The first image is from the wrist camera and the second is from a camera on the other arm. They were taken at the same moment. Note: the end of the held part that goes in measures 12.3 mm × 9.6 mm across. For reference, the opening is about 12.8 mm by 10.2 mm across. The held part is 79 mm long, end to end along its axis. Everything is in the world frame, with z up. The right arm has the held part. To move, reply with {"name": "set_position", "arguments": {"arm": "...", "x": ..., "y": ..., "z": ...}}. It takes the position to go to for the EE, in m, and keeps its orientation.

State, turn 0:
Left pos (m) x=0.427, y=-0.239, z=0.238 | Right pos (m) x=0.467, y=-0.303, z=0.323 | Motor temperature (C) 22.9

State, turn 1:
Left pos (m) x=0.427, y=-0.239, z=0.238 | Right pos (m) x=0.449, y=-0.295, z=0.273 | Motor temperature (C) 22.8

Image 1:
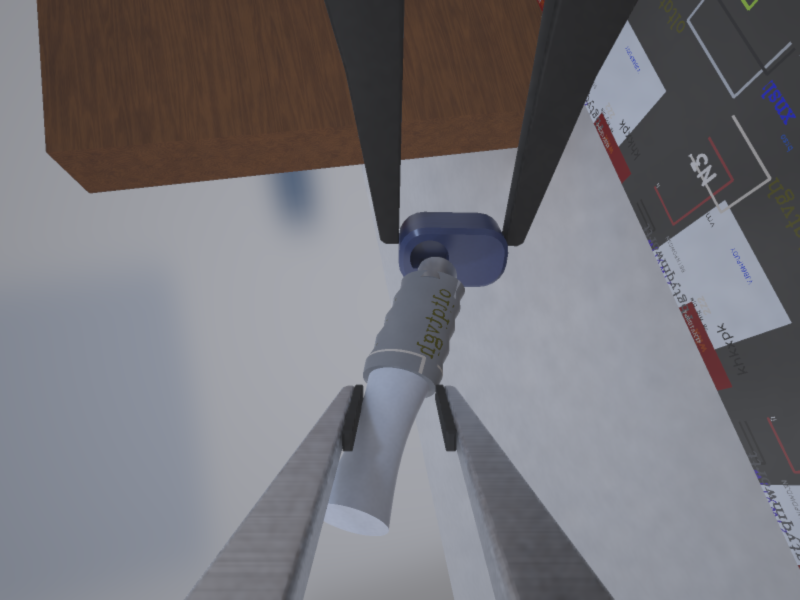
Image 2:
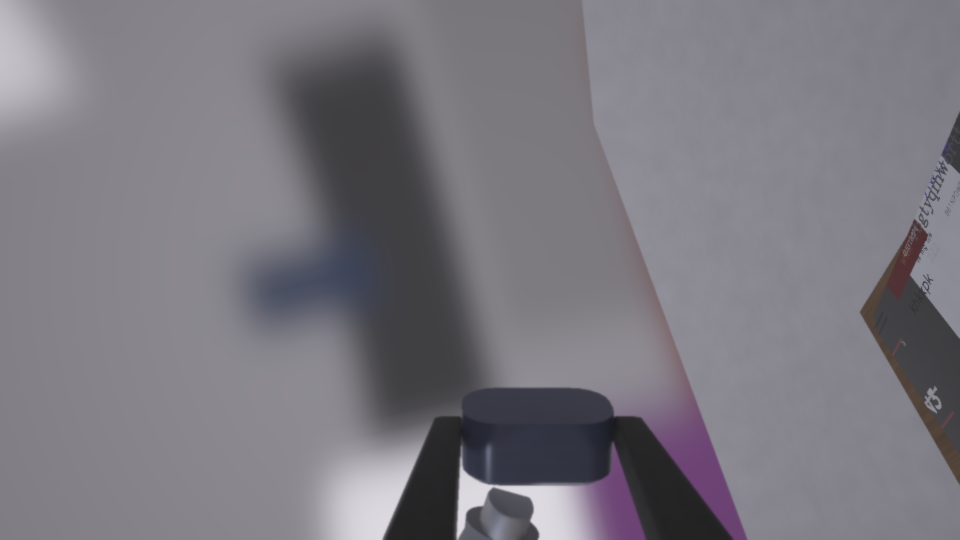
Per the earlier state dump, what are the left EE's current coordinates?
x=0.427, y=-0.239, z=0.238

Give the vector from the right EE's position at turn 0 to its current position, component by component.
x=-0.018, y=0.008, z=-0.050

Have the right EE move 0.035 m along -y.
{"name": "set_position", "arguments": {"arm": "right", "x": 0.449, "y": -0.330, "z": 0.273}}
